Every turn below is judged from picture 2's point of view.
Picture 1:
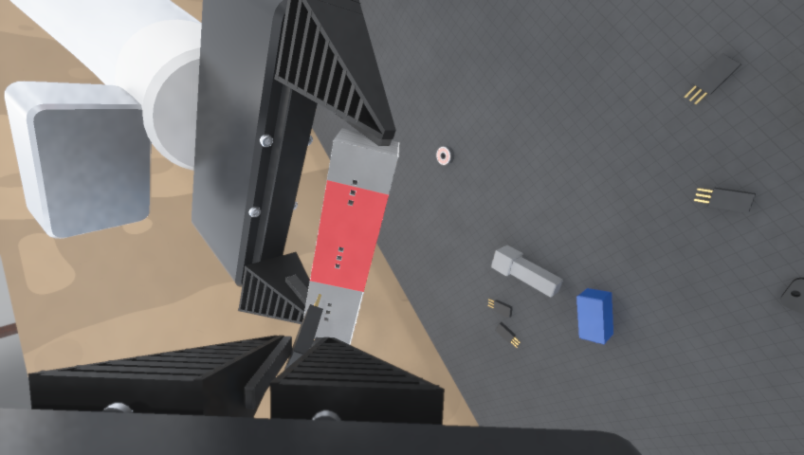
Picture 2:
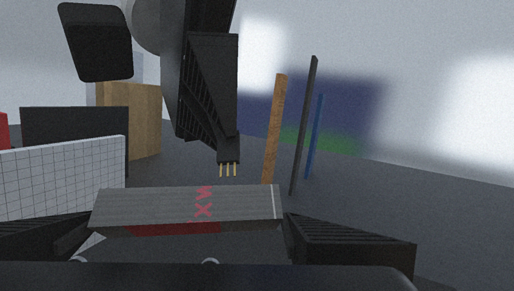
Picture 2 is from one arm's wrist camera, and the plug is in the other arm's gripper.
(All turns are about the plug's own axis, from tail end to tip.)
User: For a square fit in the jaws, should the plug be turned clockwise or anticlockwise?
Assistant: Clockwise
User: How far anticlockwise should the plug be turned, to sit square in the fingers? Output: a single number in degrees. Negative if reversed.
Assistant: -23.3
